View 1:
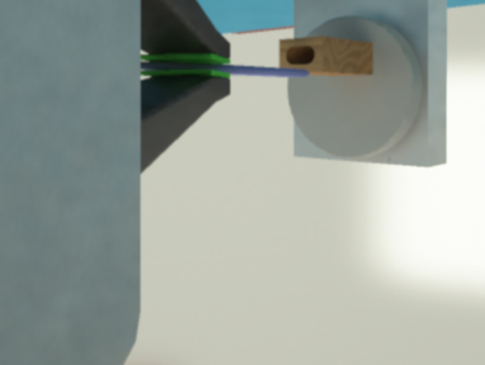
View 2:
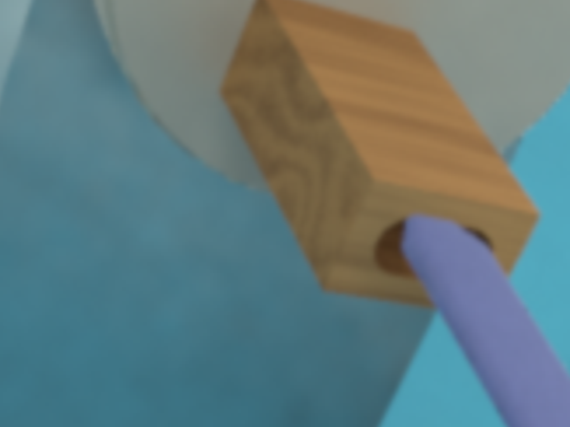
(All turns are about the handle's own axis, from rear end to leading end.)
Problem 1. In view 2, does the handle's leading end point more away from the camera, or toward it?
Away
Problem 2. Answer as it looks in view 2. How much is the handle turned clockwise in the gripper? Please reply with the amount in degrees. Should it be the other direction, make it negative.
0.0
